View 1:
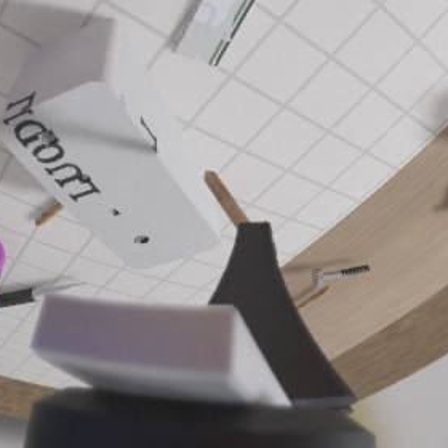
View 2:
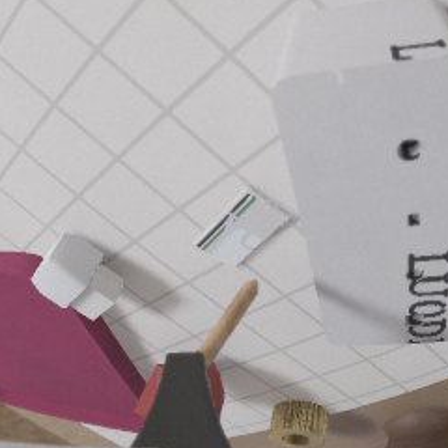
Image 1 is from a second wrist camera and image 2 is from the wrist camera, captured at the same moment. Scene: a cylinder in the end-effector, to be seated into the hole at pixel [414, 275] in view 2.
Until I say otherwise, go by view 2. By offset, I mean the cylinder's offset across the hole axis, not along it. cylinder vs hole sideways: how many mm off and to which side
38.3 mm, left
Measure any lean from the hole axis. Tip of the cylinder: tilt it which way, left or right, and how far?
18° to the left
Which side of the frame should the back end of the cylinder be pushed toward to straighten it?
Right
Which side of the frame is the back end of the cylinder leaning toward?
Left
